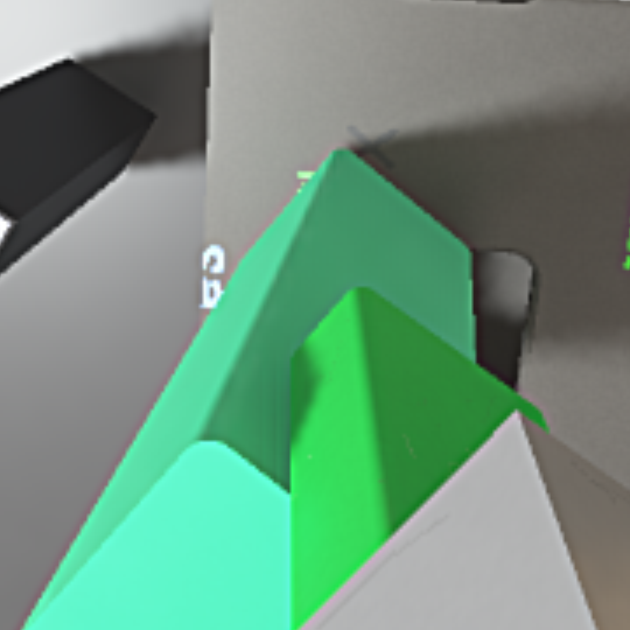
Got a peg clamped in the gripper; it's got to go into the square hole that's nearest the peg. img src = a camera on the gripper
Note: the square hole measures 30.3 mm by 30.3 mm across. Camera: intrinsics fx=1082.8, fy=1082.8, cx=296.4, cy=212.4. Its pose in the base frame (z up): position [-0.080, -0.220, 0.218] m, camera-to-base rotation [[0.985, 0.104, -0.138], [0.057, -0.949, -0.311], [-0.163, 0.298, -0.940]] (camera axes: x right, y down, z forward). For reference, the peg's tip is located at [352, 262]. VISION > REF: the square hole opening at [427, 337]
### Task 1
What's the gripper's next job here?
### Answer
Roll the peg 35° anticlockwise, as seen from its back end. Shift the peg 0.0139 m to the right and 0.0109 m further from the camera. Then push it straight in.
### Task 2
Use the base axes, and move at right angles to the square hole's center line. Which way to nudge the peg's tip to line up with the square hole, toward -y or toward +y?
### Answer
-y
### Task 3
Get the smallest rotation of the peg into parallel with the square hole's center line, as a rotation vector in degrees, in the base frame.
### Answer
[2, -1, 0]
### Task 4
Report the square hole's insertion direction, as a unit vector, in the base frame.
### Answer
[0.00, 0.00, -1.00]
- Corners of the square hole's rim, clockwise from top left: [339, 236], [537, 258], [513, 434], [326, 410]
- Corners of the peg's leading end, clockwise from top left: [340, 142], [476, 253], [364, 374], [233, 269]
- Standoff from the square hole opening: 0.0031 m
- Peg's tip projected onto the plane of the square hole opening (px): [354, 255]
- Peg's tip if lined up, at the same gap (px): [427, 345]
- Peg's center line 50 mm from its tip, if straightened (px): [300, 416]
